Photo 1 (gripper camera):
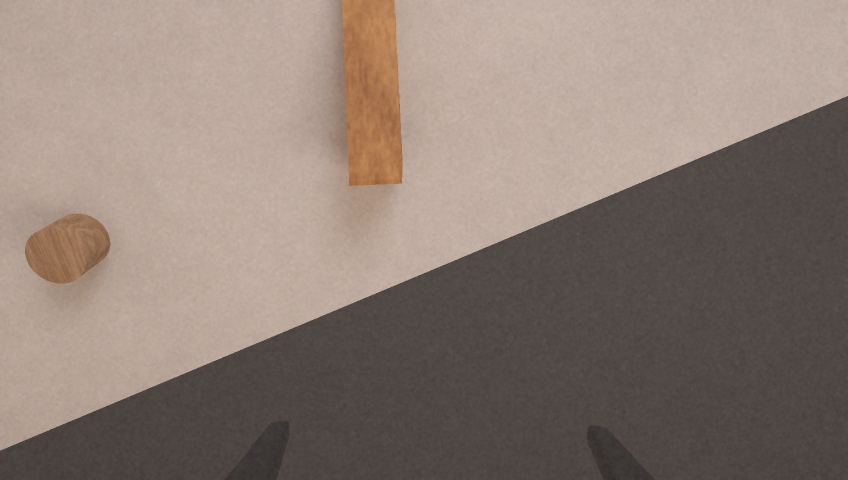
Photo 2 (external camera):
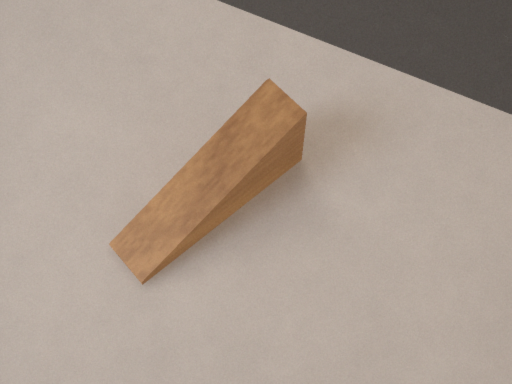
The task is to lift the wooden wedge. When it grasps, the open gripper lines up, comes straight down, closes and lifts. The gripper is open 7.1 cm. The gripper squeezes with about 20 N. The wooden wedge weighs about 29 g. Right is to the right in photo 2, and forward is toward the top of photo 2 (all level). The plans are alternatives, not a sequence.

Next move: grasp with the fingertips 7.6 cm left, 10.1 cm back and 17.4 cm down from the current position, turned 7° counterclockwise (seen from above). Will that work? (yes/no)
no

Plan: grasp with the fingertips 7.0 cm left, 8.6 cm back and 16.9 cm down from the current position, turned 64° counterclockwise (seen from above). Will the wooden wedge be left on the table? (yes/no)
yes

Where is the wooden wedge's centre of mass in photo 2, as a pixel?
(230, 170)

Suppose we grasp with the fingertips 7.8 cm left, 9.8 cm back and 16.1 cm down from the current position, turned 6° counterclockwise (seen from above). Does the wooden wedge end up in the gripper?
No.

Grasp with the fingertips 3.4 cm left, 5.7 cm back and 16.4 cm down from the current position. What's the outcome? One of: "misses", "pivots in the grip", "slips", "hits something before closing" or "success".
success

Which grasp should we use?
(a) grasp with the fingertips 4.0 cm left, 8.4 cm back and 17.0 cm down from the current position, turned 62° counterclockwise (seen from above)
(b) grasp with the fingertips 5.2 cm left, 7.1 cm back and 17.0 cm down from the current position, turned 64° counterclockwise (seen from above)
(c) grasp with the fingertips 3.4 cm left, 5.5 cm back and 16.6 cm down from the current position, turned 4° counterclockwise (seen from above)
(c)
